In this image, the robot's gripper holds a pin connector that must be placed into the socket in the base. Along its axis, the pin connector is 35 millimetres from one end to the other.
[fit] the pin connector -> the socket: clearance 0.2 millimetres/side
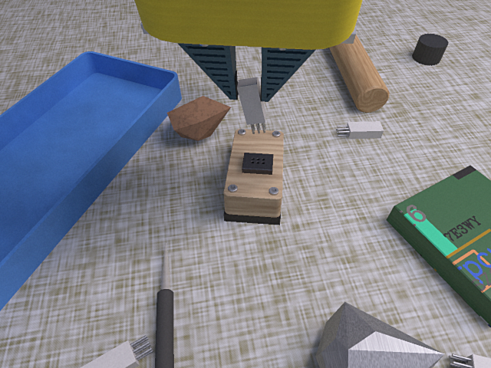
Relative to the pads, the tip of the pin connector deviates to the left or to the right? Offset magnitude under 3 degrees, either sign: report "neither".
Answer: Right
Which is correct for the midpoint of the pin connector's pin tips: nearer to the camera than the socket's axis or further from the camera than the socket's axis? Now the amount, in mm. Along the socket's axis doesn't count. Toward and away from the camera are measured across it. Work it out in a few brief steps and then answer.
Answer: Tip at (259,131), socket at (258,160)
Gap along the axis ≈ 20.4 mm
Pushed straight in, it lands at (258,155)
Its miss has a component of 5.0 px further from the camera
Scale that way ≈ 0.98 px/mm
Offset = 5.0 / 0.98 = 5.1 mm
Final answer: Further, 5.1 mm
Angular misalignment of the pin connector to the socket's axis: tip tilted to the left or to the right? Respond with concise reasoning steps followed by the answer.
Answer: Tip at (259,131)
30 mm back along its center line: (249,89)
If it were straight, that would be at (260,88)
The difference has a component of 11.6 px to the left
At about 1.75 px/mm, that's 11.6 / 1.75 = 6.6 mm
Its back end leans asin(6.6 / 30) = 13° that way, so its tip points to the right
Final answer: Right
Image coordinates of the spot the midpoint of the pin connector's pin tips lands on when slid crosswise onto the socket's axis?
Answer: (258,136)
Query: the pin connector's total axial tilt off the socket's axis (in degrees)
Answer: 13 degrees
